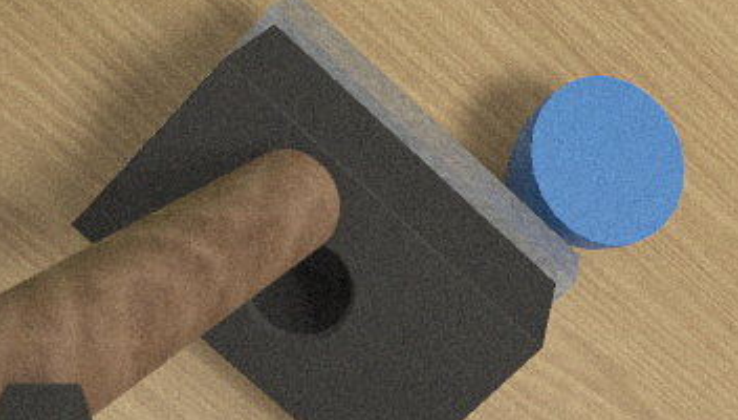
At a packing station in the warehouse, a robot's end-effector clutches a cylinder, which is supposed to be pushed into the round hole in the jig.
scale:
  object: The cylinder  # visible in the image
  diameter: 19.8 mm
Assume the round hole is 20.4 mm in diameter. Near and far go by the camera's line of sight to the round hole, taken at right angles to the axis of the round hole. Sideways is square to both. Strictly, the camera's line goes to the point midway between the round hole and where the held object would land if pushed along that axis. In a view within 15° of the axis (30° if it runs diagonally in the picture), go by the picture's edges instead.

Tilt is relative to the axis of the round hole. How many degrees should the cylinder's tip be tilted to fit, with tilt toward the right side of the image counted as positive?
-10°
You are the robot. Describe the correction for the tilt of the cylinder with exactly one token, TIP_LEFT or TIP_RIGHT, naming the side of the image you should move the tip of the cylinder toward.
TIP_LEFT
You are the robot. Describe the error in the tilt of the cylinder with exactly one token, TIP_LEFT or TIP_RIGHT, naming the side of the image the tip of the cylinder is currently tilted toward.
TIP_RIGHT
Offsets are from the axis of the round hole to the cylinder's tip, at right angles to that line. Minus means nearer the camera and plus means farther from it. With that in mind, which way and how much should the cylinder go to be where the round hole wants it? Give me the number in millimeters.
+16.7 mm
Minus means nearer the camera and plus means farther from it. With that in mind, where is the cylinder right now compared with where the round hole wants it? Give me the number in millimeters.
-16.7 mm
